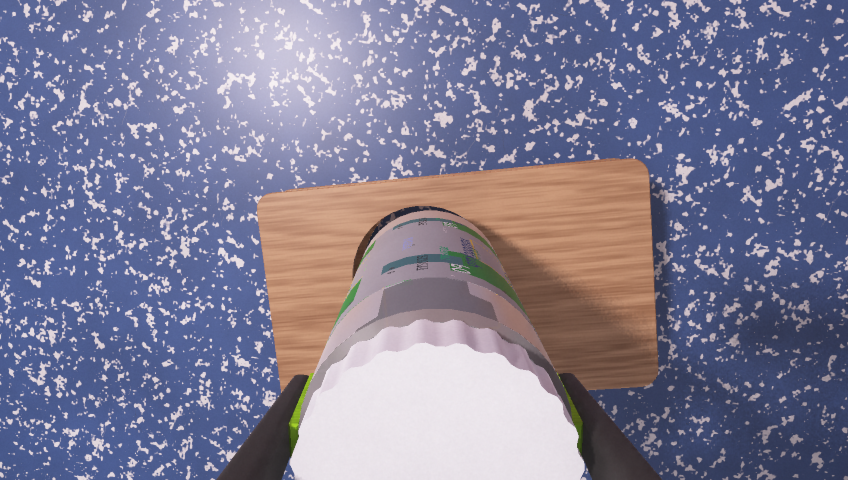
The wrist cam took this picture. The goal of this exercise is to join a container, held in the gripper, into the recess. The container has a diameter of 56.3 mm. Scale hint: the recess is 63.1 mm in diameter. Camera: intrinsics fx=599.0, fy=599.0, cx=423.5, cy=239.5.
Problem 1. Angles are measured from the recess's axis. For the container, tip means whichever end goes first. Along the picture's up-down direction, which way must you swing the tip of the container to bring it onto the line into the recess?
Downward
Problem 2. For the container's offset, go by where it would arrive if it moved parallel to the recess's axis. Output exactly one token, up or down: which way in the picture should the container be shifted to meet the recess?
down
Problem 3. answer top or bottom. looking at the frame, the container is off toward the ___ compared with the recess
top
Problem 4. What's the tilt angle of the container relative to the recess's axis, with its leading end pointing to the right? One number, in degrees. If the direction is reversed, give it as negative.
-4.6
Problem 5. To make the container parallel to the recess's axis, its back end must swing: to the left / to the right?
left
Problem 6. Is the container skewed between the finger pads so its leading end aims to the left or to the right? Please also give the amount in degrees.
0.0°
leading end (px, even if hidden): (429, 278)
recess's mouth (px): (423, 277)
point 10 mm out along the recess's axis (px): (421, 282)
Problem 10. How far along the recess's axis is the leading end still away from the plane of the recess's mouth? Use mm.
Can't tell exactly from nearly end-on: about 6 to 33 mm. A look from the side would help.
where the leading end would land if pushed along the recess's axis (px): (433, 269)
